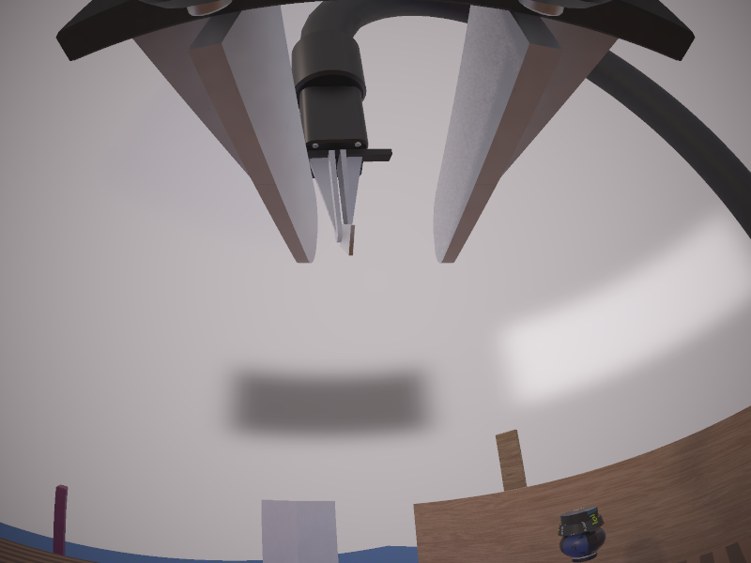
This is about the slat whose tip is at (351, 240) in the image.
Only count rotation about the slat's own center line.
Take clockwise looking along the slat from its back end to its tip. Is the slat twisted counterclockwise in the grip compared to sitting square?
yes

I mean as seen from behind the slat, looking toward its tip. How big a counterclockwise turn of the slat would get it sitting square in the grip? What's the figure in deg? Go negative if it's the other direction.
-7

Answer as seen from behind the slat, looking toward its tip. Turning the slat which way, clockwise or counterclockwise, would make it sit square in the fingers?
clockwise
